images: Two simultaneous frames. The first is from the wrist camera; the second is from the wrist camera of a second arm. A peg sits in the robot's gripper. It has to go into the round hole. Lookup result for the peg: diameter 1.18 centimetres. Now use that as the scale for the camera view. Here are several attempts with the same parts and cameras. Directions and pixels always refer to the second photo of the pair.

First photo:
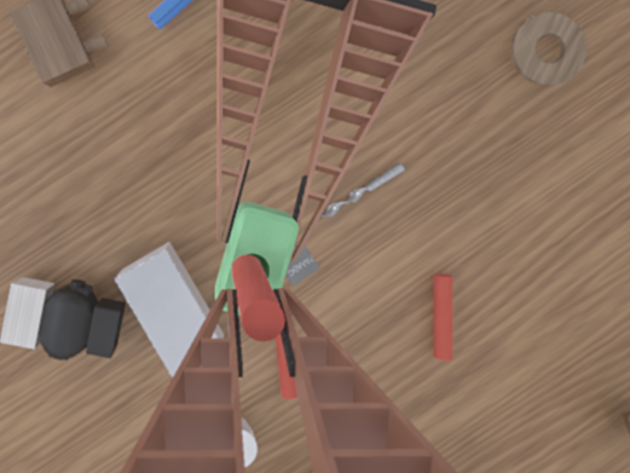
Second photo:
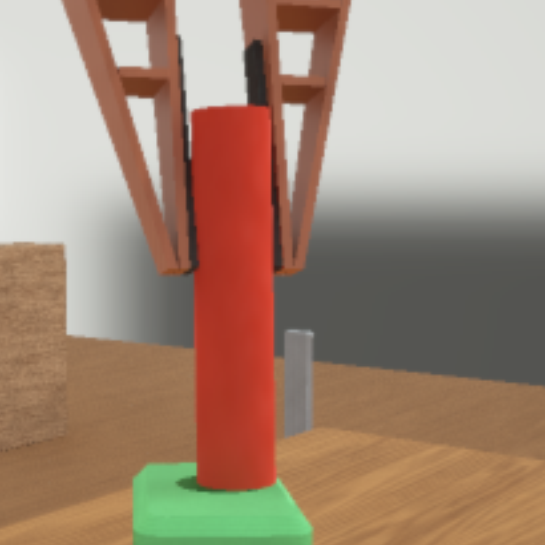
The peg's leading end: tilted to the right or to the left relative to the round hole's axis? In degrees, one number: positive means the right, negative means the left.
1
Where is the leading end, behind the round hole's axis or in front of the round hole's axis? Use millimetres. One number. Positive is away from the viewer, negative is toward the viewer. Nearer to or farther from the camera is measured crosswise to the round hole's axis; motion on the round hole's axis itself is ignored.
0

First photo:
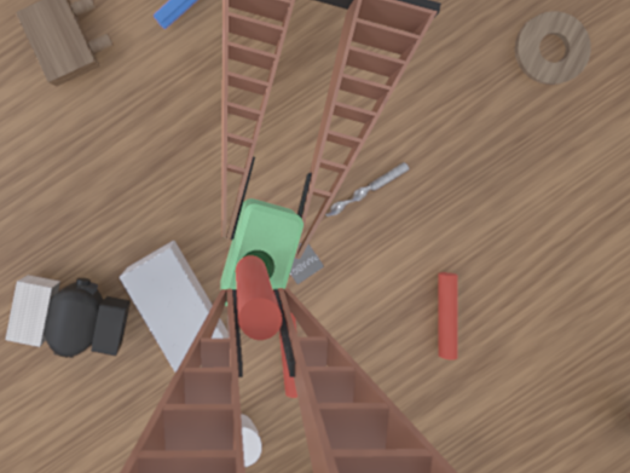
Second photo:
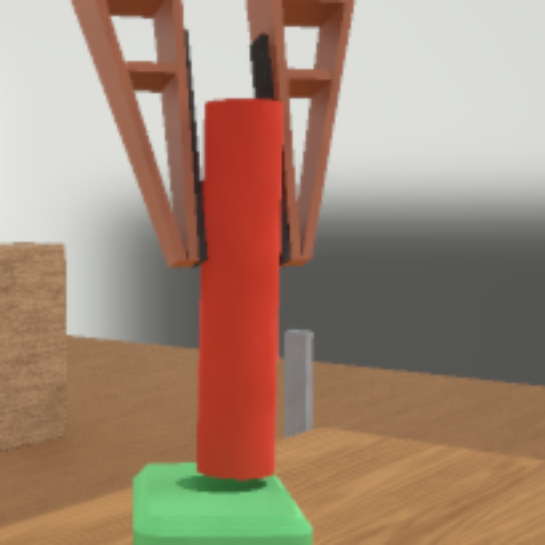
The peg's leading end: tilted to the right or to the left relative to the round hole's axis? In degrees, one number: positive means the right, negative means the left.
-1
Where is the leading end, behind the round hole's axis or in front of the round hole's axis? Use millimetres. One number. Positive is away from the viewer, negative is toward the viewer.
2

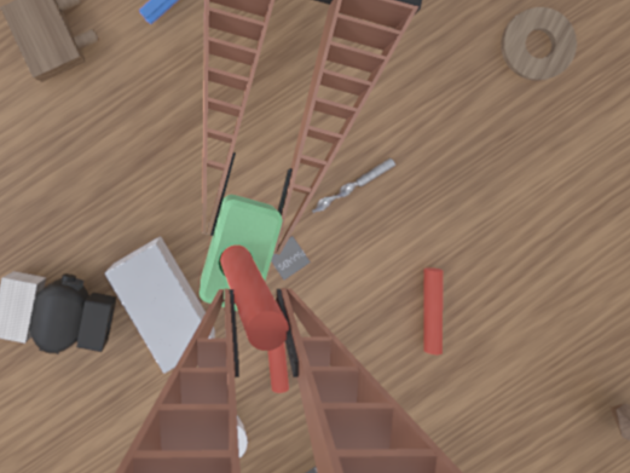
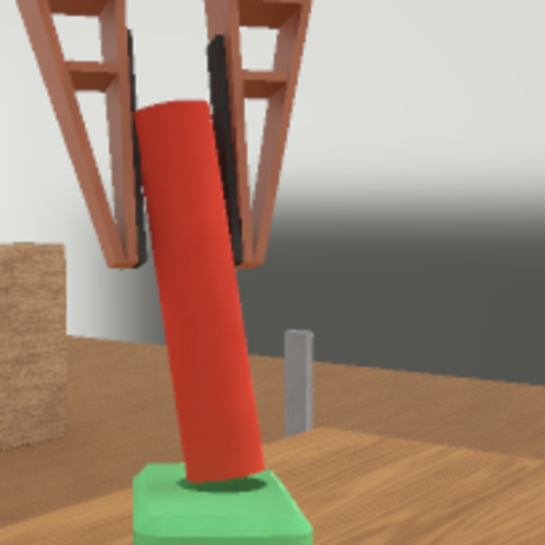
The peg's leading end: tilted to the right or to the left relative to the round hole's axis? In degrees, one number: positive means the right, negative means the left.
9
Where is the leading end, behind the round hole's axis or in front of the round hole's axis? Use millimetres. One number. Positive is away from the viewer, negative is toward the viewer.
-2

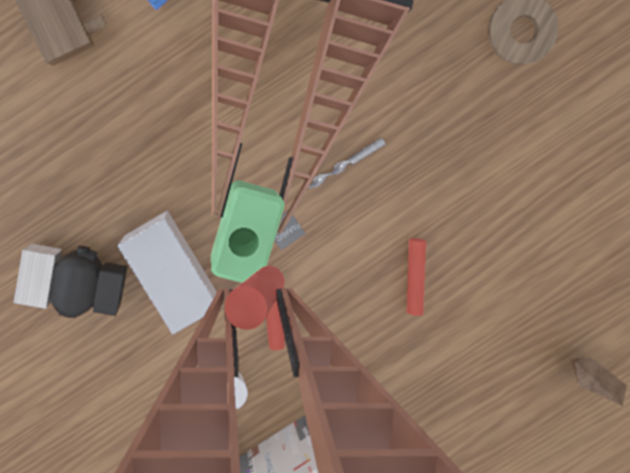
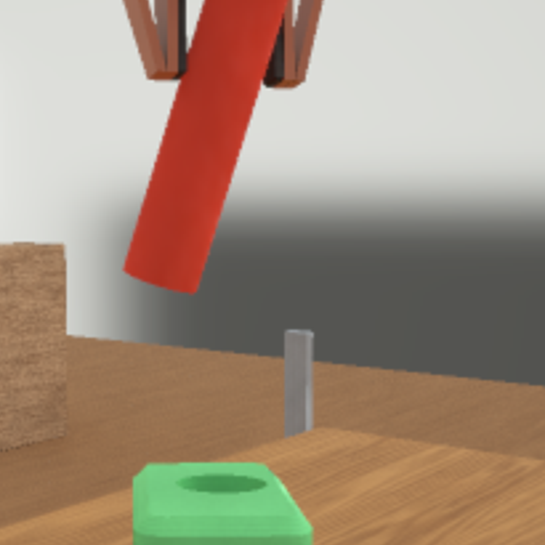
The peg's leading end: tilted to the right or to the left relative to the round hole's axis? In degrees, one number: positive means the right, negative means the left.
-17
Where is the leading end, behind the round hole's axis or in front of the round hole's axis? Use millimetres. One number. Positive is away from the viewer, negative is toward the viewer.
4

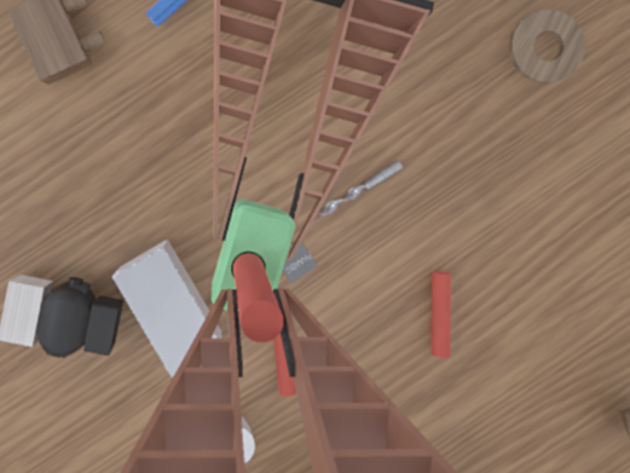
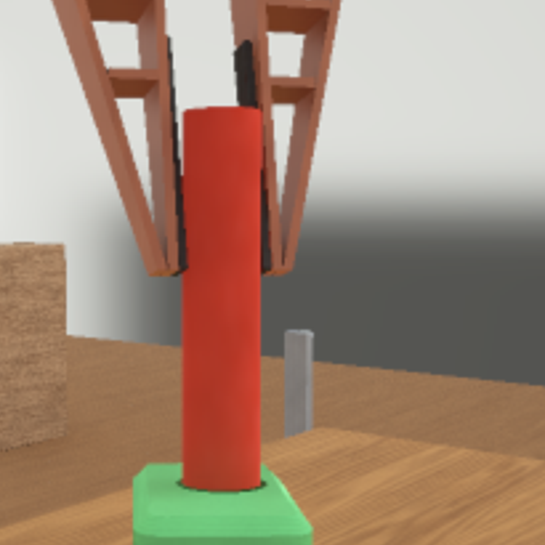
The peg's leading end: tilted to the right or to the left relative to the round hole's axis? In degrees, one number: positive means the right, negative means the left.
0
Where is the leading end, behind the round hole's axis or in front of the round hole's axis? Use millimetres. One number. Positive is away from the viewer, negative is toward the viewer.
0

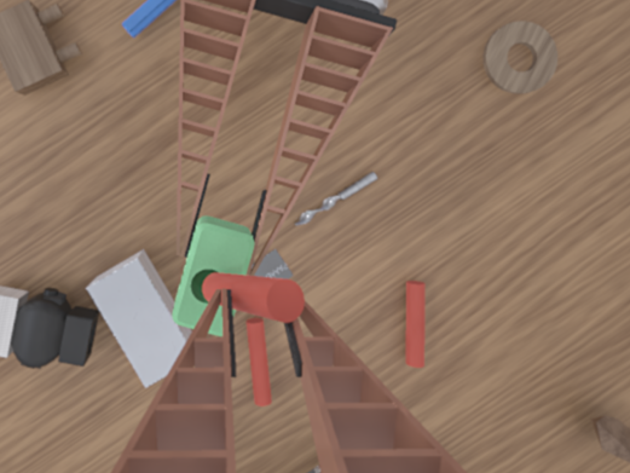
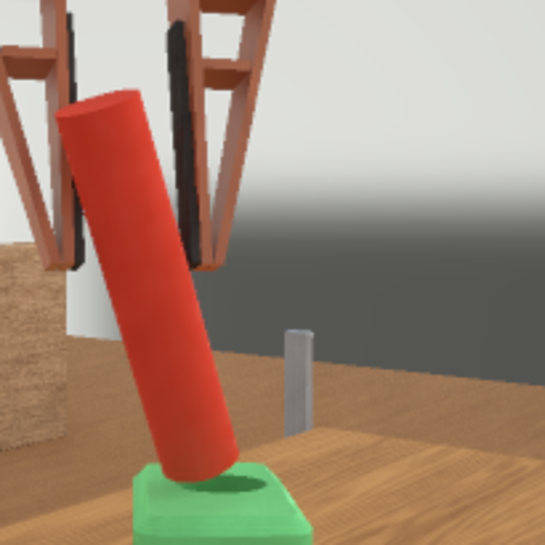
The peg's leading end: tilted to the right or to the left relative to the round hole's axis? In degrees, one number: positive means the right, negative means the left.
14
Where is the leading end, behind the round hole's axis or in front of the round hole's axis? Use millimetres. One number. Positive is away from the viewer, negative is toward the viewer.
-1
